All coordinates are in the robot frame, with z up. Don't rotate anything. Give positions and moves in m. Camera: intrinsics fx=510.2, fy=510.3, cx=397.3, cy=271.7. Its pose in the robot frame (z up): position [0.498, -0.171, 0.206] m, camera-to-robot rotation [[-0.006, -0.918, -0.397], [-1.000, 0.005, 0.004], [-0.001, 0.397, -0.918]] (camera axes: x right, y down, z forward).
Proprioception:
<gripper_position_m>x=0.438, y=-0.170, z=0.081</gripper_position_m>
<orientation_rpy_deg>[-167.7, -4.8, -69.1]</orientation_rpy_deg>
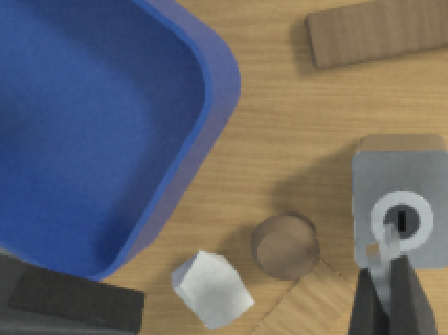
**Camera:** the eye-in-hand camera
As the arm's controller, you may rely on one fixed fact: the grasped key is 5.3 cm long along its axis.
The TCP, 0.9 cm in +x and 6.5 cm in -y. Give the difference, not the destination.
x=0.009, y=-0.065, z=0.000

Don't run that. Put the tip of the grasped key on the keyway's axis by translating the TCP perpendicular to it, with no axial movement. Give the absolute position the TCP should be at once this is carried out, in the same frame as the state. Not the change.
x=0.437, y=-0.173, z=0.081

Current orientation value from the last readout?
[-167.7, -4.8, -69.1]
